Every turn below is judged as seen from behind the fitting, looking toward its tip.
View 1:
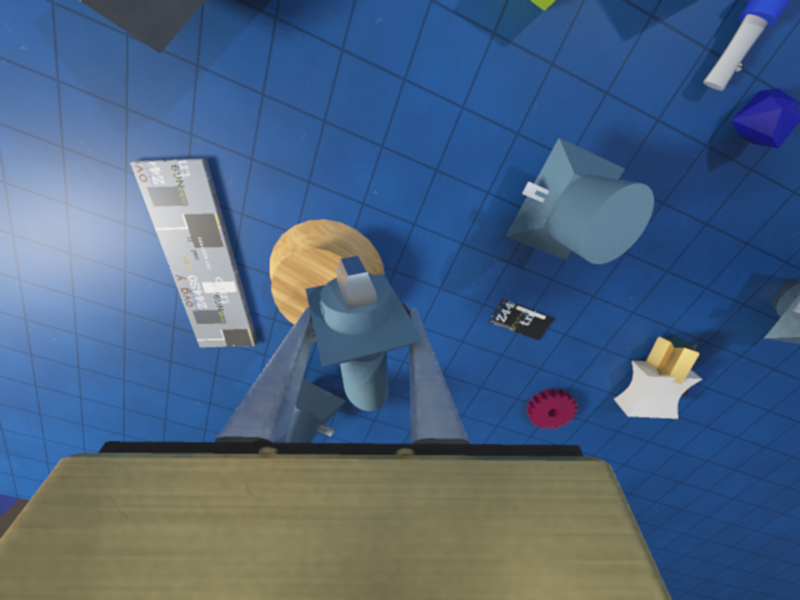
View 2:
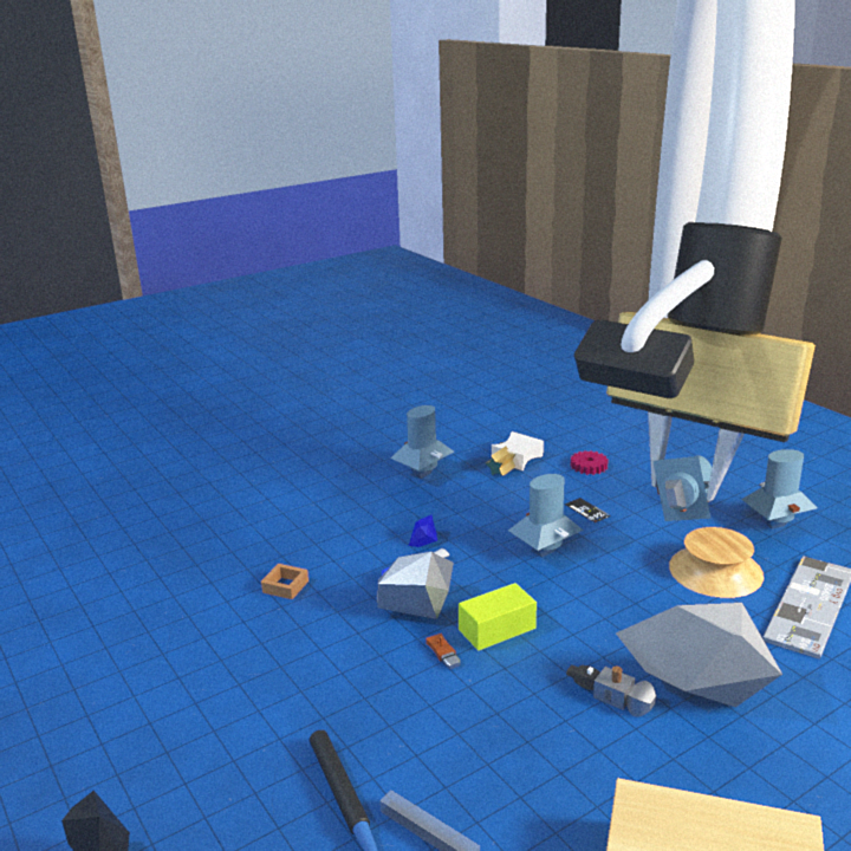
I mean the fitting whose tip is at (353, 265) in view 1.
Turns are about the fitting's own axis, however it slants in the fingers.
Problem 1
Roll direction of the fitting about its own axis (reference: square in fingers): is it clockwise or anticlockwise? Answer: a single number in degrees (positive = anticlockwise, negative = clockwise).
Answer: -20
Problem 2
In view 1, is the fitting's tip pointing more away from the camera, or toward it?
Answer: toward
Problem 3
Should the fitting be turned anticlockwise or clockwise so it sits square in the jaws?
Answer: anticlockwise
